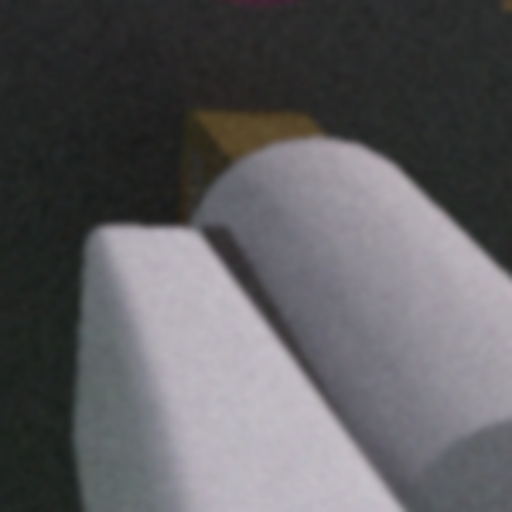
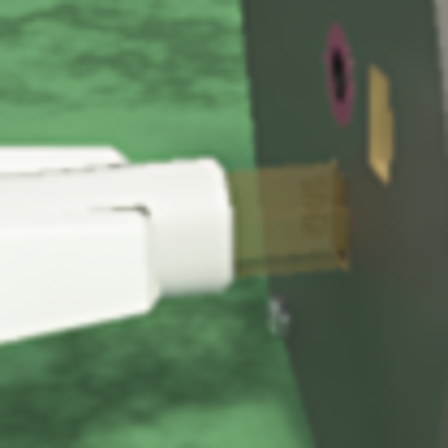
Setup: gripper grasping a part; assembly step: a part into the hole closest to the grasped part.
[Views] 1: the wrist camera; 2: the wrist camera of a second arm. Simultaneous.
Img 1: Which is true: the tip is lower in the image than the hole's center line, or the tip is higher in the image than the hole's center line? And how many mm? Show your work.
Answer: Tip at (242, 209), hole at (241, 213)
Gap along the axis ≈ 0.2 mm
Pushed straight in, it lands at (241, 208)
Its miss has a component of 5.1 px toward the top of the picture
Scale that way ≈ 16.55 px/mm
Offset = 5.1 / 16.55 = 0.3 mm
Answer: 0.3 mm higher
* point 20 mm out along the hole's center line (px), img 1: (327, 331)
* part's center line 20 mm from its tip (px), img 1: (328, 324)
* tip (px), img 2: (338, 214)
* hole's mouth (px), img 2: (339, 217)
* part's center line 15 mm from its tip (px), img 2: (221, 225)
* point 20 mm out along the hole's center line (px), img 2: (183, 232)
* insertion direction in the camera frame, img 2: [0.96, -0.09, 0.27]
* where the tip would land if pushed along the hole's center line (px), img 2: (339, 214)
